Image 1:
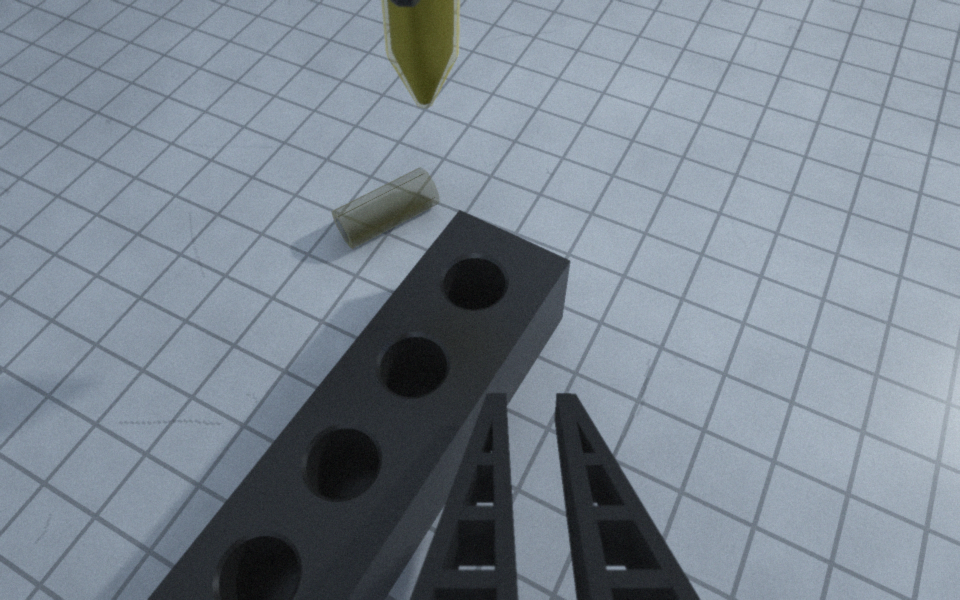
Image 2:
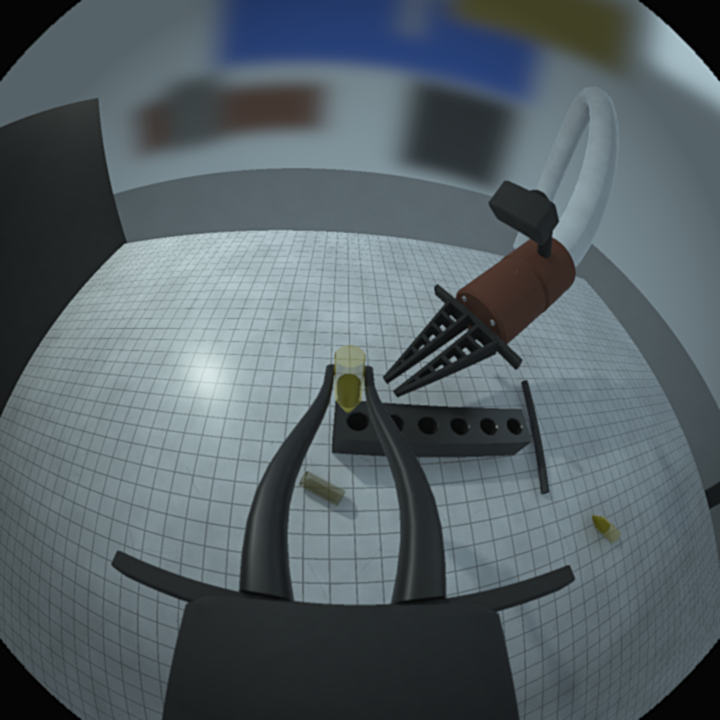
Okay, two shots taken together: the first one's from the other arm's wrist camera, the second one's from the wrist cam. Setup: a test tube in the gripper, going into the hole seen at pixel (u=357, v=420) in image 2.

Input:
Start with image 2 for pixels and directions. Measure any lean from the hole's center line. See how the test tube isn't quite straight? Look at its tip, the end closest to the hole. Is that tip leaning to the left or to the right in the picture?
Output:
Right

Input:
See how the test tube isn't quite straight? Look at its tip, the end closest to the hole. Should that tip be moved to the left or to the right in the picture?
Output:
Left

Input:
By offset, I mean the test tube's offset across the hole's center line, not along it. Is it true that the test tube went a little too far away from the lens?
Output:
No

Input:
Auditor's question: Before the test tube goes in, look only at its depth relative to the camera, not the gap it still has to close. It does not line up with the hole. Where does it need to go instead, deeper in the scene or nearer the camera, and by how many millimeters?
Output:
Deeper in the scene, 18 mm

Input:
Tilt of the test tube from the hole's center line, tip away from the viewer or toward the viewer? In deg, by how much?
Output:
2° toward

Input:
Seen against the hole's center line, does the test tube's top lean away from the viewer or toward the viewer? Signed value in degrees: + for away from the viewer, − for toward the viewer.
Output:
2

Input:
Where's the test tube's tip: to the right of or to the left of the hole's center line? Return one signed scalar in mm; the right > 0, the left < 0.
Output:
-8

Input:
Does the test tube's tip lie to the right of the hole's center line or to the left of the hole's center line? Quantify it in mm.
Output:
8 mm left
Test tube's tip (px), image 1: (424, 102)
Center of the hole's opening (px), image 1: (474, 281)
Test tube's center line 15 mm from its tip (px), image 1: (422, 43)
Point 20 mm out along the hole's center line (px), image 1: (470, 233)
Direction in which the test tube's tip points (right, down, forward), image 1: [-0.04, 0.56, 0.83]
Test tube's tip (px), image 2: (347, 410)
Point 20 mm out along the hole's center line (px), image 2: (360, 407)
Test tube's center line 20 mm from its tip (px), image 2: (348, 389)
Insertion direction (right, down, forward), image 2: [-0.11, 0.65, 0.75]
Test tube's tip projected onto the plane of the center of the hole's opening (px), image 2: (343, 440)
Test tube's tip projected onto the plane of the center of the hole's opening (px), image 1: (440, 229)
